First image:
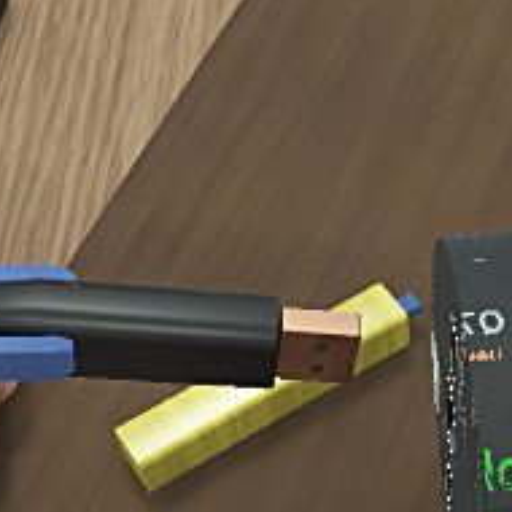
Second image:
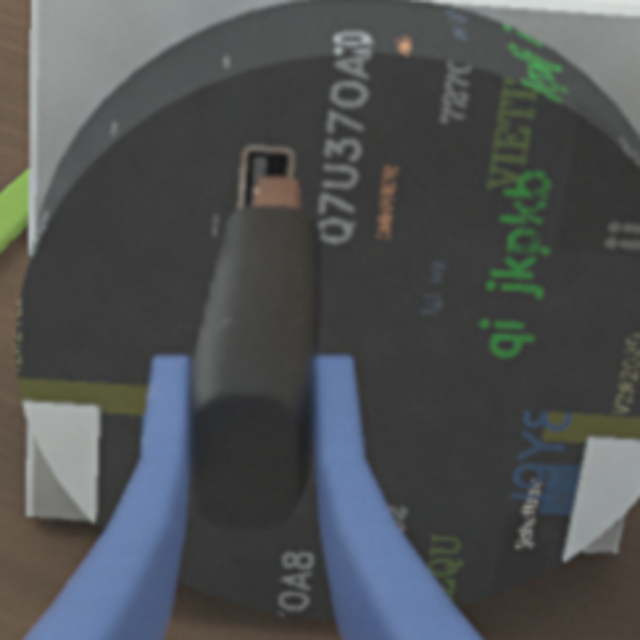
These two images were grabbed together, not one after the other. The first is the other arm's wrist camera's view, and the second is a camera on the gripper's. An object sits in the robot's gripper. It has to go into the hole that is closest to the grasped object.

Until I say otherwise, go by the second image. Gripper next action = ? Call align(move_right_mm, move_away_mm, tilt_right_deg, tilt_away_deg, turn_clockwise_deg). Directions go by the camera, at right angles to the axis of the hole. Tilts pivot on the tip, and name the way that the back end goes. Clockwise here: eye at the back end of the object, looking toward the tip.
align(-1.5, 4.7, 3, 11, 4)
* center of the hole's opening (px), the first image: [453, 351]
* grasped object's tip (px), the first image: [356, 349]
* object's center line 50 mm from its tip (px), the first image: [15, 325]
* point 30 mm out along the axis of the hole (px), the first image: [262, 369]
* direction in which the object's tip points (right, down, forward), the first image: [0.98, 0.05, 0.19]
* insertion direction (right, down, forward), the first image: [0.99, -0.10, 0.06]
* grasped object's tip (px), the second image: [278, 229]
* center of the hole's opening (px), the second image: [264, 197]
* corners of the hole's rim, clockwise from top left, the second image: [247, 149], [290, 152], [281, 244], [240, 241]
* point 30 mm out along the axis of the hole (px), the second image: [263, 343]
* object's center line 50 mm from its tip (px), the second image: [247, 444]
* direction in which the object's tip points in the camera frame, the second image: [0.06, -0.30, 0.95]
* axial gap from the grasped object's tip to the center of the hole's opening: 15.3 mm
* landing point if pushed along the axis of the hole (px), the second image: [277, 162]
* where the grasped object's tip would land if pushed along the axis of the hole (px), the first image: [455, 340]
